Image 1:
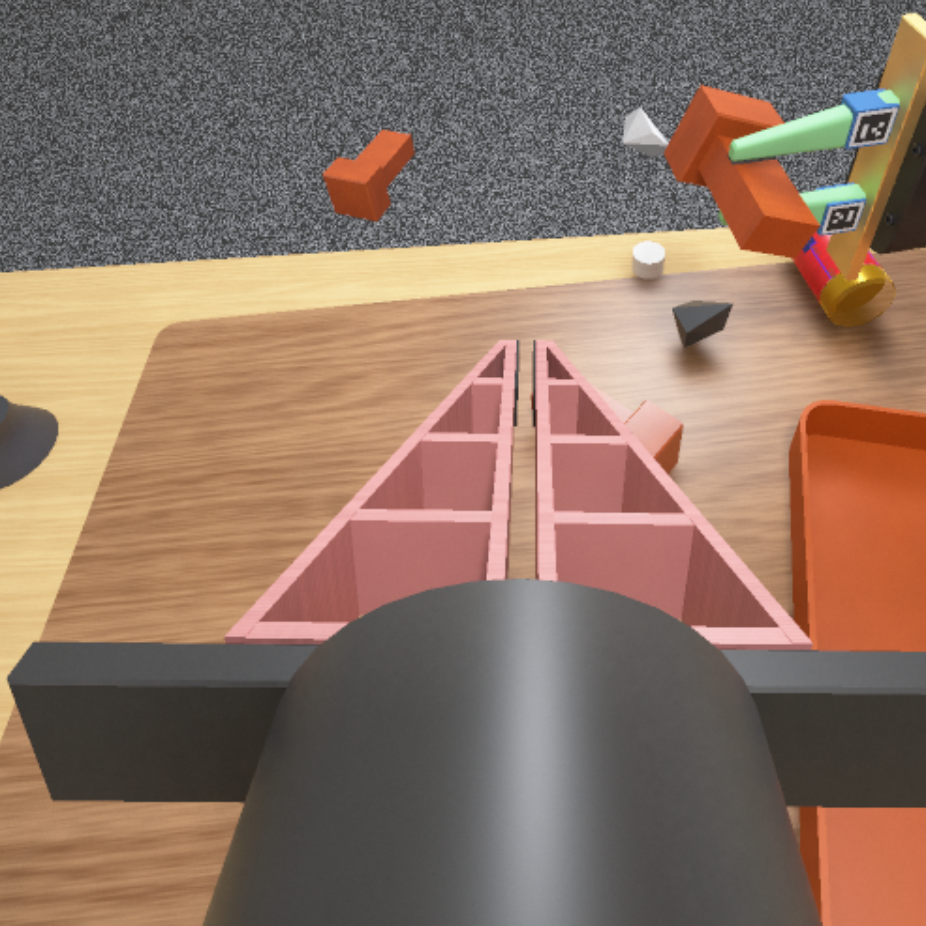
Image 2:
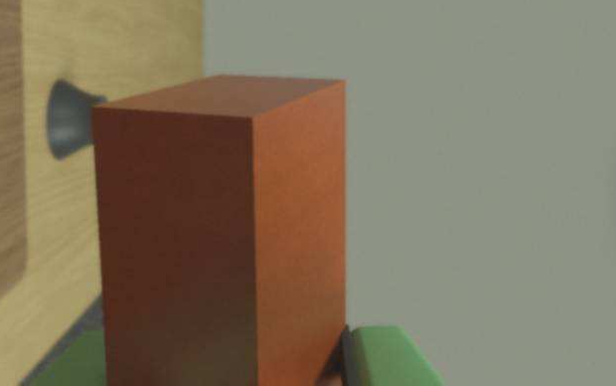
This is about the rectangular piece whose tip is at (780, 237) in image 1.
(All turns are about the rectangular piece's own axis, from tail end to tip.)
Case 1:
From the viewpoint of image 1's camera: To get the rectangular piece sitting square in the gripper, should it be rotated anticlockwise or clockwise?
anticlockwise

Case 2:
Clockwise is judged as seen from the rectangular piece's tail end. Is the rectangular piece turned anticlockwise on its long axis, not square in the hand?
yes

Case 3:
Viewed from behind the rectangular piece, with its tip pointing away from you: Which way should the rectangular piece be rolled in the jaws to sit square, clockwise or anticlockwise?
clockwise
